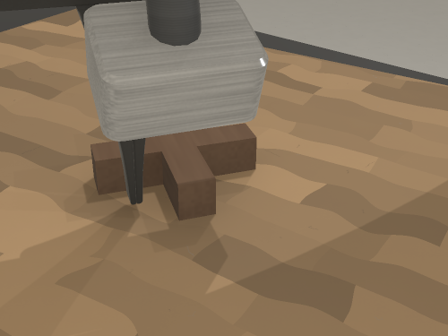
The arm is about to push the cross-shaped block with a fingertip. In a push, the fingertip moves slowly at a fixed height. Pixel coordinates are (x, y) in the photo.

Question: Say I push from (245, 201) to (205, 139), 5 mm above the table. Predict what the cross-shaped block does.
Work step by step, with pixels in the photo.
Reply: In the photo, it goes mostly up.
The center of mass is at (175, 157). Projected to the push's height, it's at (175, 164).
The push's line passes right of the center of mass.
Pushing up, right of the center of mass, turns it counterclockwise.
Answer: It slides, and turns counterclockwise by about 45° (seen from above).
